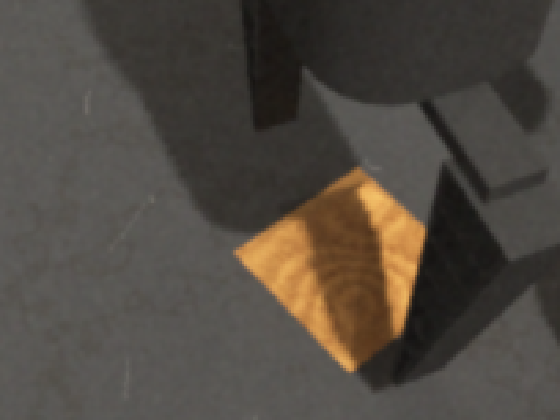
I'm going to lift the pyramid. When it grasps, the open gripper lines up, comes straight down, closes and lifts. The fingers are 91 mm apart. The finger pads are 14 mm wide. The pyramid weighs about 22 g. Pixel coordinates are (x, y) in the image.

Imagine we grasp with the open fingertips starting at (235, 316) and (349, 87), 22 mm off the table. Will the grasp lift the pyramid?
No.
